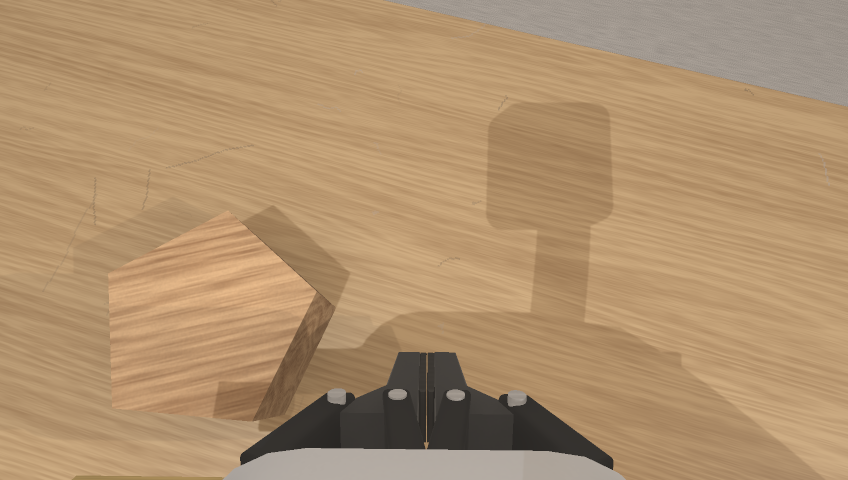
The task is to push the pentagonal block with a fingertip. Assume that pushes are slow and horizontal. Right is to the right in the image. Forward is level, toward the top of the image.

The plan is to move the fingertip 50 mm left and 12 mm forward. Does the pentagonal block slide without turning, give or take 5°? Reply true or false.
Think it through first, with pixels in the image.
The push goes from (426, 375) to (273, 337).
In the image, it goes mostly left.
The center of mass is at (225, 323).
The push's line passes through the center of mass.
Pushing left, through the center of mass, slides it with almost no turn.
Answer: true
